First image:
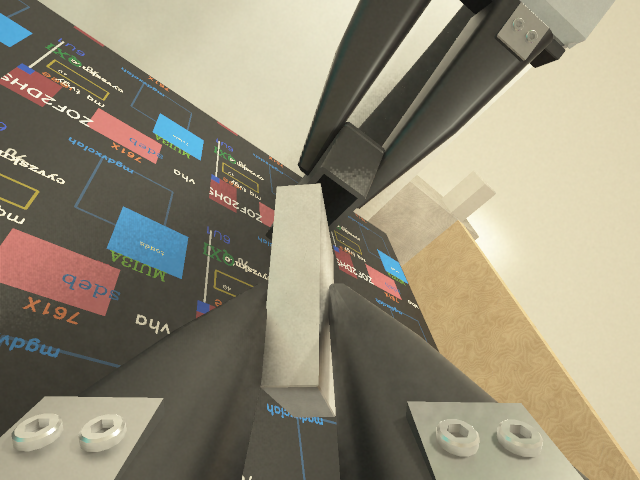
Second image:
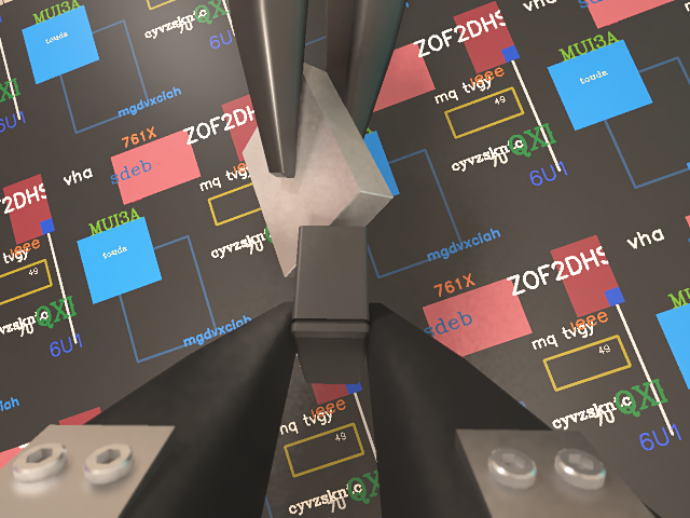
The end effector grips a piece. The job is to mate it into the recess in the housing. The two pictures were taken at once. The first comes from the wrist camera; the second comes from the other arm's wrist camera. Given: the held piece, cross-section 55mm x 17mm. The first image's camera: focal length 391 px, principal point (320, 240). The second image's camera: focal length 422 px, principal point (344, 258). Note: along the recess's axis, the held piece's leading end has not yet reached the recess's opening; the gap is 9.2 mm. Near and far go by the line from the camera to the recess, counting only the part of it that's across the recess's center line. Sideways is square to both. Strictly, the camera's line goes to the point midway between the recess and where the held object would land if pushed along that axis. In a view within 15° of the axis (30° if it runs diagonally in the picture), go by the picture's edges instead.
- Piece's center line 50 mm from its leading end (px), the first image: (305, 334)

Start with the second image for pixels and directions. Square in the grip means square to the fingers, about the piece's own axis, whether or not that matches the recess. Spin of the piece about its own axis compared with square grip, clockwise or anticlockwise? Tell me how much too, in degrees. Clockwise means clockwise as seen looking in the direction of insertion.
Anticlockwise, 8°

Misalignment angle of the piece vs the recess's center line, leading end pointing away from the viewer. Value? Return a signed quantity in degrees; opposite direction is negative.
0
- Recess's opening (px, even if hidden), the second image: (333, 268)
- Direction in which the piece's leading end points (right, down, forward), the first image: [0.01, -0.84, 0.54]

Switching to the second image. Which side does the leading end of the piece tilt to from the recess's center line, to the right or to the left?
Right

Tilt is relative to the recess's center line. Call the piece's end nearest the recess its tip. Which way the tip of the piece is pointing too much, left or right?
It points too much to the right.
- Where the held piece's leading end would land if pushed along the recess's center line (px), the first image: (315, 211)

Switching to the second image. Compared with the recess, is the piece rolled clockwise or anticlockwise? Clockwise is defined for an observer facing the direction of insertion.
Anticlockwise
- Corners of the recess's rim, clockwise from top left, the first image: (323, 173), (358, 198), (299, 255), (271, 236)
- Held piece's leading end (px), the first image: (308, 224)

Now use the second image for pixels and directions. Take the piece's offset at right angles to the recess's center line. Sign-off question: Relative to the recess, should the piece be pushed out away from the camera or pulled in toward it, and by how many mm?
Out away from the camera, 6.6 mm

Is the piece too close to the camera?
Yes.
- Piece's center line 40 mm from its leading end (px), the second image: (304, 167)
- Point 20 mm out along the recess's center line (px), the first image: (294, 249)

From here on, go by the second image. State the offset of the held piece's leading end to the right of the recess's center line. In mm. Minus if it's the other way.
0.4
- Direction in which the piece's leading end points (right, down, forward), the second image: [0.35, 0.82, -0.45]
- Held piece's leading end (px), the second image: (335, 240)
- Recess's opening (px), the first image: (310, 219)
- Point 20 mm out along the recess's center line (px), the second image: (334, 227)
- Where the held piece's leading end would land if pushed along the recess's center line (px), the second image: (335, 260)

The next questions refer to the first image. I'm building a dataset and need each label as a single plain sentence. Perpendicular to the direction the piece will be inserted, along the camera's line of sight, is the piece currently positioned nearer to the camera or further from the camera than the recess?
It is positioned nearer to the camera.
